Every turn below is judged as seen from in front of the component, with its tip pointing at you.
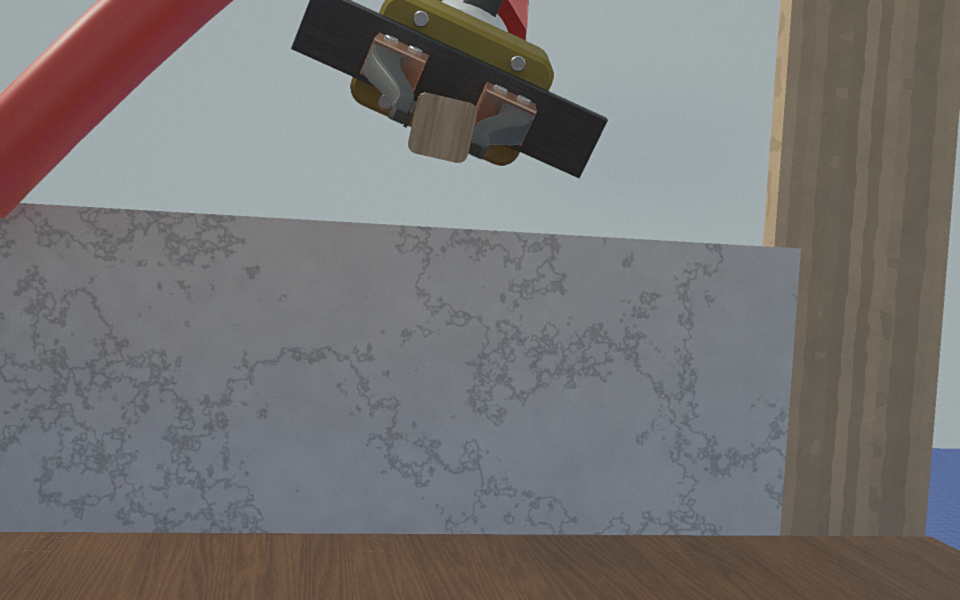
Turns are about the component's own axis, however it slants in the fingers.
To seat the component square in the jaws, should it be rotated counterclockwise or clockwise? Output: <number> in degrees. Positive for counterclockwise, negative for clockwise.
-11
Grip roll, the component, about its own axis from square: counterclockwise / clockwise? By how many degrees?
Counterclockwise, 11 degrees
